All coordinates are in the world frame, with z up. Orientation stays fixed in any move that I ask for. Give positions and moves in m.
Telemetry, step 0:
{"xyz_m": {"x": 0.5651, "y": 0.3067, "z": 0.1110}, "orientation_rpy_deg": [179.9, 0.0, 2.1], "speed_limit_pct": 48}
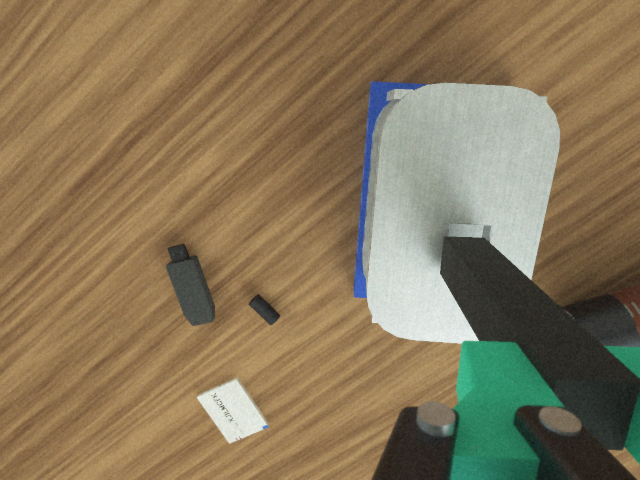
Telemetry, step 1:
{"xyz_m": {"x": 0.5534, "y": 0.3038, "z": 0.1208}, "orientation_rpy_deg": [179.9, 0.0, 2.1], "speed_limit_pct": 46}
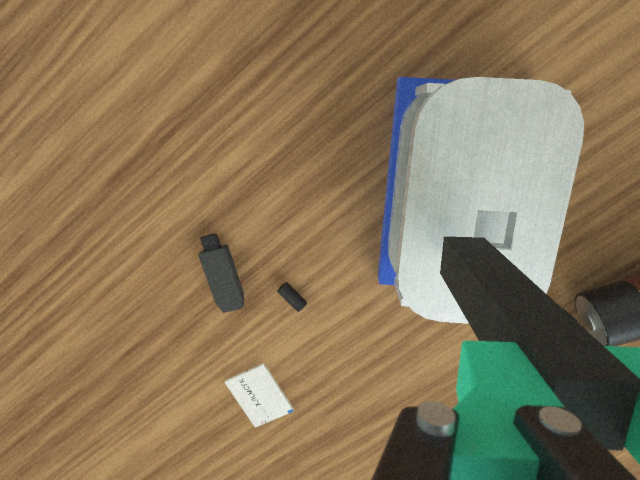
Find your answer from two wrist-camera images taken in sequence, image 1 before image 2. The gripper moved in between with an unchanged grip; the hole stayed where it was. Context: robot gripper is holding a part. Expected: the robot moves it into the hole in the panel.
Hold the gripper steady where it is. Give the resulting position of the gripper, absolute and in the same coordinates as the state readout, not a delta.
{"x": 0.5534, "y": 0.3038, "z": 0.1208}
